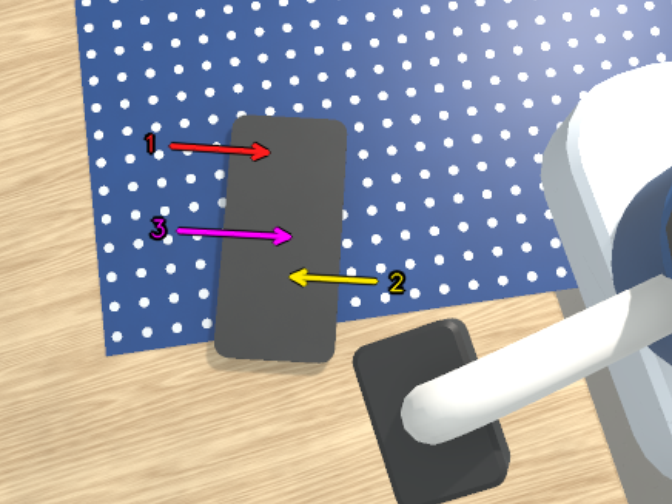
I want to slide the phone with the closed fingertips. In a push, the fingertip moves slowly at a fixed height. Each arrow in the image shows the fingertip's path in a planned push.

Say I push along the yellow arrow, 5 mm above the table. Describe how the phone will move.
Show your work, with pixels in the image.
The push goes from (375, 281) to (292, 276).
In the image, it goes mostly left.
The center of mass is at (282, 236).
The push's line passes below the center of mass.
Pushing left, below the center of mass, turns it clockwise.
Answer: It slides, and turns clockwise by about 20° (seen from above).
